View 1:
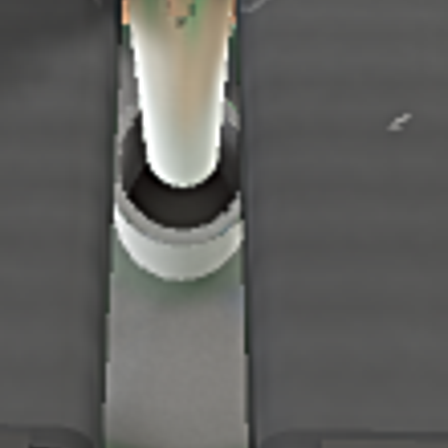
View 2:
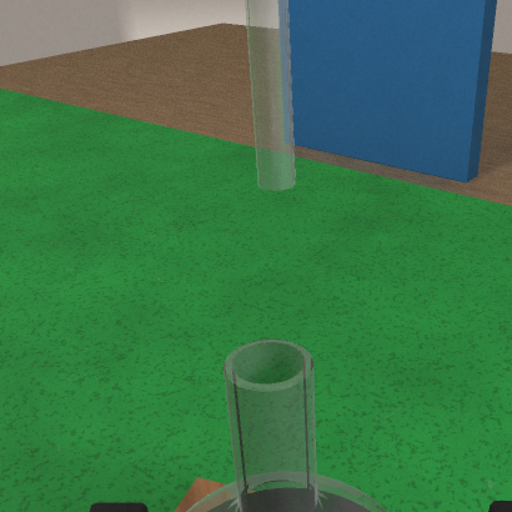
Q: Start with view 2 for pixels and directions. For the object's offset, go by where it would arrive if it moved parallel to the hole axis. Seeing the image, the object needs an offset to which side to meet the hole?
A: The left
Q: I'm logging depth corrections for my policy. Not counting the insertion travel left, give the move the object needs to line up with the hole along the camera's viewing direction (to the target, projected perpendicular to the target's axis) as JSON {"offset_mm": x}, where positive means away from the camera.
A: {"offset_mm": -2.3}
